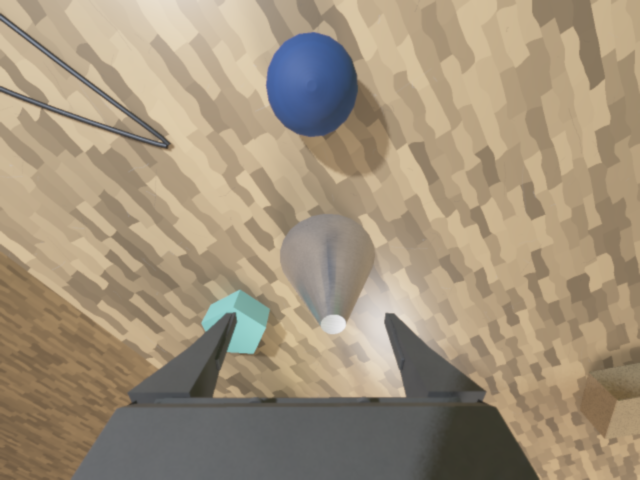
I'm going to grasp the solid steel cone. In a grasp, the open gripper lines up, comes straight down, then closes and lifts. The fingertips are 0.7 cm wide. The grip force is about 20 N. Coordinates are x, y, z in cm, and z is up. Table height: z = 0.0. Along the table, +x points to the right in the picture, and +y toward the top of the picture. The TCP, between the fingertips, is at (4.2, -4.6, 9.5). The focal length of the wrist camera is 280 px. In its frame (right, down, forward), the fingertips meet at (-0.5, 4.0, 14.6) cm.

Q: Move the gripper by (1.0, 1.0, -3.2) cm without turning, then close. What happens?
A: The fingers miss it, and close on air.

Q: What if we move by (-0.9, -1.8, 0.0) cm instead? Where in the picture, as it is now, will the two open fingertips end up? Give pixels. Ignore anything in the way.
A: (224, 342) and (364, 343)

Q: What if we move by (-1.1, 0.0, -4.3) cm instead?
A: (237, 271) and (353, 272)
